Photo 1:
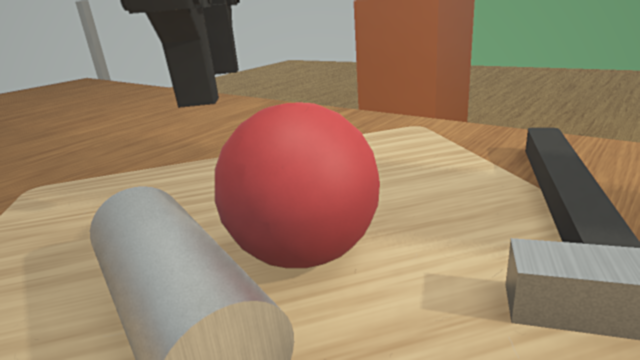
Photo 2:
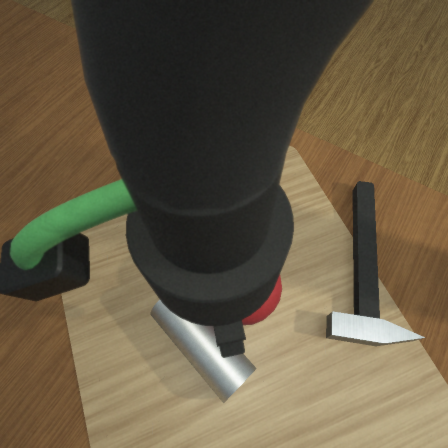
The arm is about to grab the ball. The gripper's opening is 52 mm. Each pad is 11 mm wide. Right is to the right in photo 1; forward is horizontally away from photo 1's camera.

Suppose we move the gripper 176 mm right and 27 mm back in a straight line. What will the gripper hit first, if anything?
Nothing
